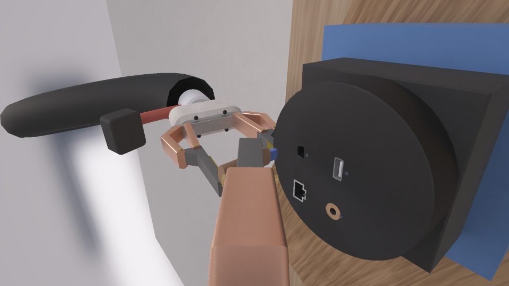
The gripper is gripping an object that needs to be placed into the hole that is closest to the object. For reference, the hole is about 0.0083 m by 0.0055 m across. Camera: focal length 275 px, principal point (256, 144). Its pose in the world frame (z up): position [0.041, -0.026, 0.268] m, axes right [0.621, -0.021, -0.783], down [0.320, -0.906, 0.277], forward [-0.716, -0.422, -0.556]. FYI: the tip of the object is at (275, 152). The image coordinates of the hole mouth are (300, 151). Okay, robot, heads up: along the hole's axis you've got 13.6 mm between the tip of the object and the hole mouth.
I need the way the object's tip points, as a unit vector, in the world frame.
[-0.04, 0.00, -1.00]

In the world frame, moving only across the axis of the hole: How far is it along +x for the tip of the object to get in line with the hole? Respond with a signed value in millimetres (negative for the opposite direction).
9

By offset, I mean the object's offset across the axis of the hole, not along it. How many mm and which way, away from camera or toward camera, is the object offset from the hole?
7 mm away from the camera.

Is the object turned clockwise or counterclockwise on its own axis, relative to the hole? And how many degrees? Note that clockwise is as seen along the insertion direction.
Can't tell exactly from this view: somewhere between 32° clockwise and 1° clockwise. A closer look or another angle would help.

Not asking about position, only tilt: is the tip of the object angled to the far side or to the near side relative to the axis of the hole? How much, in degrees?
far side, 2°

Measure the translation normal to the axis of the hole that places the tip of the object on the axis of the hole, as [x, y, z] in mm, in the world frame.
[9.3, -0.3, 0.0]

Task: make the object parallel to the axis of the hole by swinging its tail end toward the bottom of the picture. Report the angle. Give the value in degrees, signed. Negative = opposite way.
-1

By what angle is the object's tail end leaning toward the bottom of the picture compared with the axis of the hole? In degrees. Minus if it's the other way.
1
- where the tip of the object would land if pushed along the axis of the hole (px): (290, 146)
